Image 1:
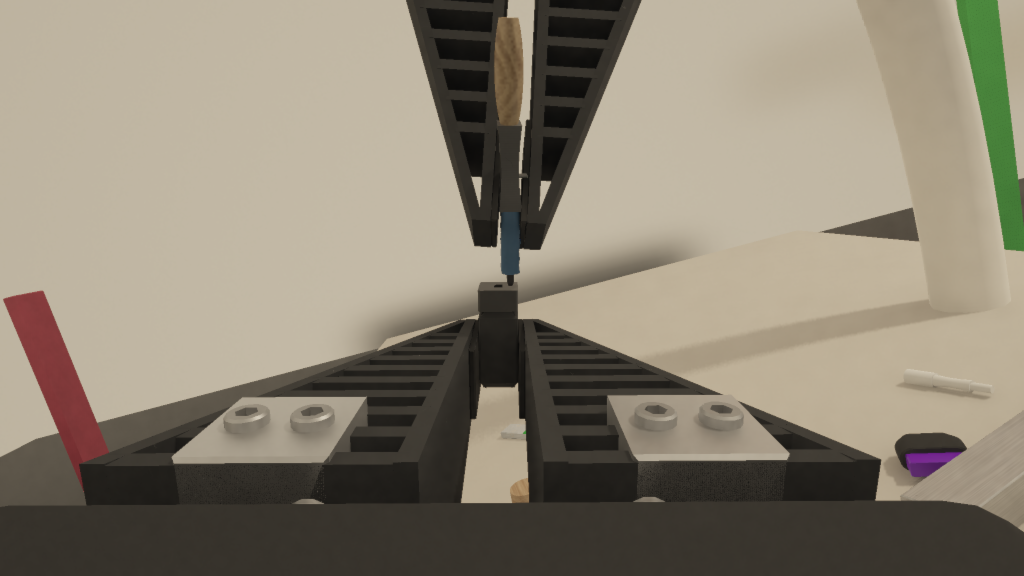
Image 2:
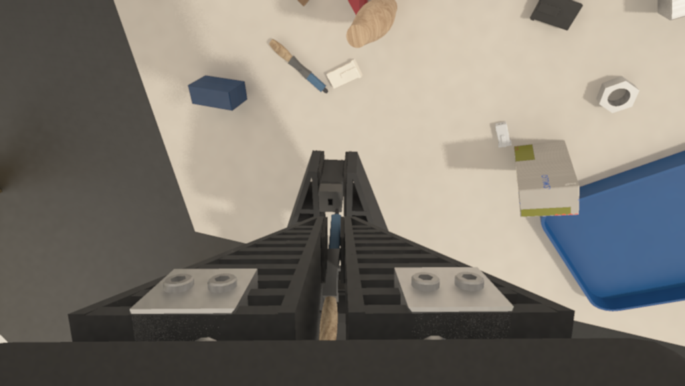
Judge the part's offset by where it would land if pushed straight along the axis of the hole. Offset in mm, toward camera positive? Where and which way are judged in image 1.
3.5 mm
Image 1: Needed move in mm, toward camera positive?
-3.5 mm
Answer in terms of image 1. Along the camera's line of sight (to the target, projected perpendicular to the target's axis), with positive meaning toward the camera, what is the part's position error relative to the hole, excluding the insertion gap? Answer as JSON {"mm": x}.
{"mm": 3.5}
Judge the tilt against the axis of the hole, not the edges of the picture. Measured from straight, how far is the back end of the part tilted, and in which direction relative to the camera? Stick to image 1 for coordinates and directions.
16°, toward the camera
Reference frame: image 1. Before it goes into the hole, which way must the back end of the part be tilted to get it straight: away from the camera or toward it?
The back end must be tilted 16° away from the camera.
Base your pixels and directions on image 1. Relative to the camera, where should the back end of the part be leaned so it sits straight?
Away from the camera
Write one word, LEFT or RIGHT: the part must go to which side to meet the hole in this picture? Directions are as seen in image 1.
LEFT
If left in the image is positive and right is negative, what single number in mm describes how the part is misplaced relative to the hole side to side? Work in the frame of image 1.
-3.1 mm
